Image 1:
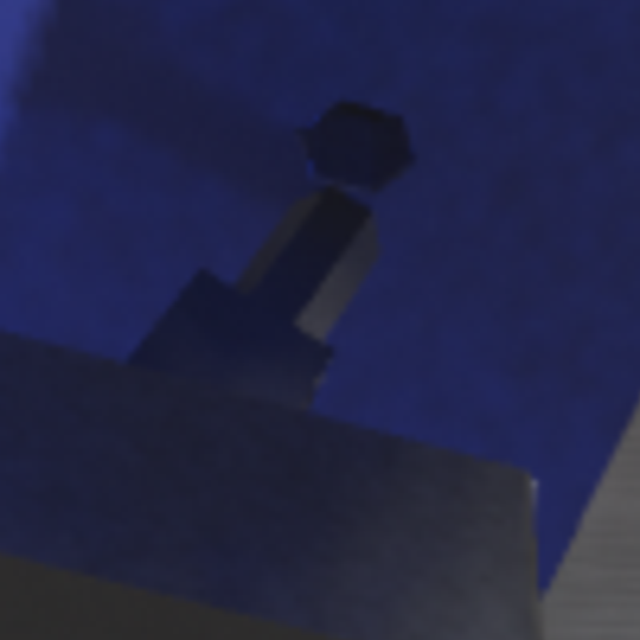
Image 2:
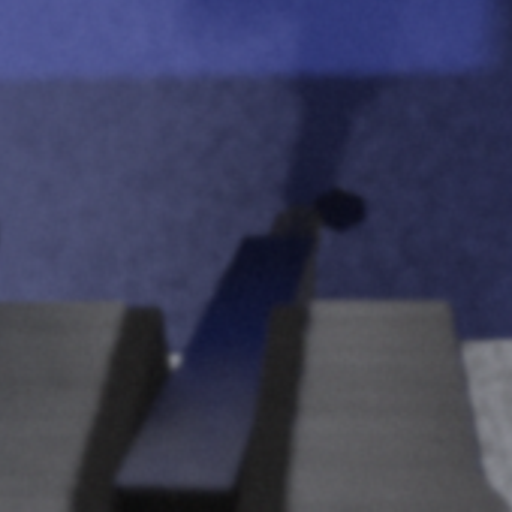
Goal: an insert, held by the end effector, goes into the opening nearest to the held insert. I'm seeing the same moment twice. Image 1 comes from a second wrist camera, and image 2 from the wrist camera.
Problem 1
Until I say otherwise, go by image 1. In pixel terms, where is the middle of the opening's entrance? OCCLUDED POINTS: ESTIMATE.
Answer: [356, 148]
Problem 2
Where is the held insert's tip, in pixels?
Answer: [339, 225]
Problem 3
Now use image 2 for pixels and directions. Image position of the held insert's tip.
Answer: [299, 226]
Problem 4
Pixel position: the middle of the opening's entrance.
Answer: [339, 210]
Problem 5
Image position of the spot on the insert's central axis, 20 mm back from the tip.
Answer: [248, 356]
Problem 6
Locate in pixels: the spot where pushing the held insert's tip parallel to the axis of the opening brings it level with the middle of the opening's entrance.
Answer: [300, 215]
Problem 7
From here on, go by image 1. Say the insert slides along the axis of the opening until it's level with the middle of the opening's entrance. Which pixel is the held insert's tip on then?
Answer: [341, 205]
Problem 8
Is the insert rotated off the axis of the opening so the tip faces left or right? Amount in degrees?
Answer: 21 deg right
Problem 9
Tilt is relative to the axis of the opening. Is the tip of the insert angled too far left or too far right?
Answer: Too far right
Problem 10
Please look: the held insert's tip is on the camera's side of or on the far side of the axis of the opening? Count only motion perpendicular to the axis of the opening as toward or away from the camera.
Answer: Far side
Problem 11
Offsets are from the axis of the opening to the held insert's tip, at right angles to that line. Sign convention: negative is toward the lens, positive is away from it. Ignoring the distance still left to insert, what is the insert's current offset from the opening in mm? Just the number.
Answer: 3.2
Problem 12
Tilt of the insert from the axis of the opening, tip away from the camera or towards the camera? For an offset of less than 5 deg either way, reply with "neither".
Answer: neither
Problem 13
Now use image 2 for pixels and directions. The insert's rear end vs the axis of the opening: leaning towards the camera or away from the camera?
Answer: Towards
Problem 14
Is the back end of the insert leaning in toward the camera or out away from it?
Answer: toward
